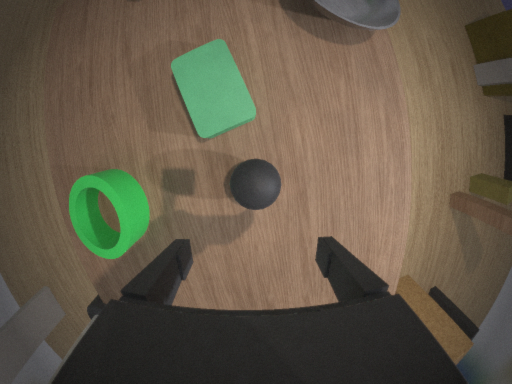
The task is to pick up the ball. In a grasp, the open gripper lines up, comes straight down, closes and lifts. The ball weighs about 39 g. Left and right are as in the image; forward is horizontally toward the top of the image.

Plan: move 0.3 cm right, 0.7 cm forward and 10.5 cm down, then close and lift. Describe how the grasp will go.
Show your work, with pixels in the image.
Open fingertips: (222, 192) and (289, 190)
Their height above the table: 2.1 cm
Way in: clear.
The fingers overlap it by 2.9 cm from their tips.
Width at the pads: 4.9 cm
Once gripped, the pads press on it about 10° from head-on.
Weight: about 39 g
Center of mass: (255, 184), 0.8 cm horizontally from the middle of where it's gripped
The pads can hold that.
Answer: It's held firmly, and lifts cleanly.
